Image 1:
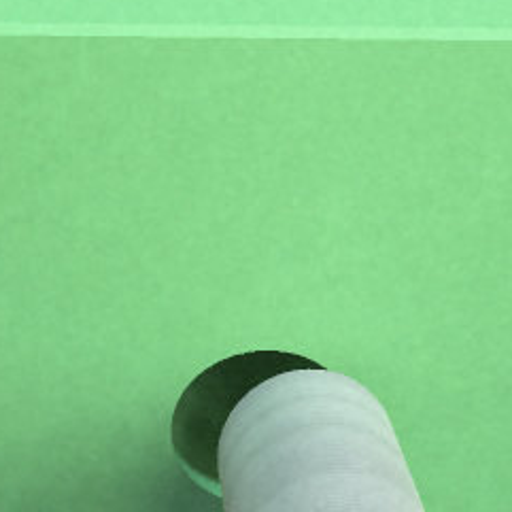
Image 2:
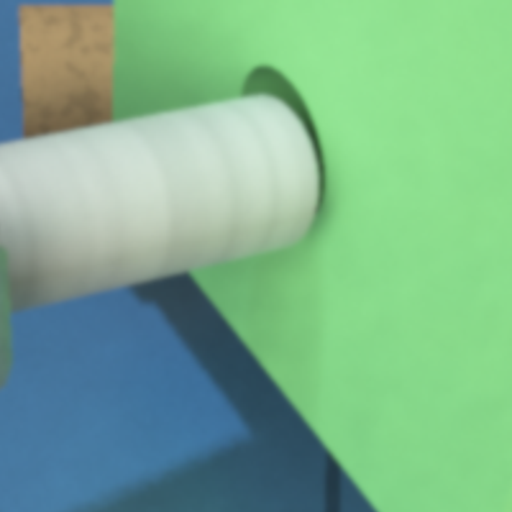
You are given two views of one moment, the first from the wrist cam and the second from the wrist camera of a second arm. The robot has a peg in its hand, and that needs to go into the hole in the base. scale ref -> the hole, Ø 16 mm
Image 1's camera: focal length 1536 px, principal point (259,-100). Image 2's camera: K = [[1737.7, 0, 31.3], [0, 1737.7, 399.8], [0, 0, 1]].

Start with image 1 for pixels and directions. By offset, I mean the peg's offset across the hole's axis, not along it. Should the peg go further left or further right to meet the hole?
left
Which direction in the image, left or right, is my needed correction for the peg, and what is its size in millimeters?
Left, 3.4 mm
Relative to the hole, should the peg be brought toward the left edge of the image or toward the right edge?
It should be brought toward the left edge.
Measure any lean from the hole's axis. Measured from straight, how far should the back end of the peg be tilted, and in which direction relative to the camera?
10°, away from the camera
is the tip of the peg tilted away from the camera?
yes
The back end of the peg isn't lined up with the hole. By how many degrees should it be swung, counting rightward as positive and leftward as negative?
-4°
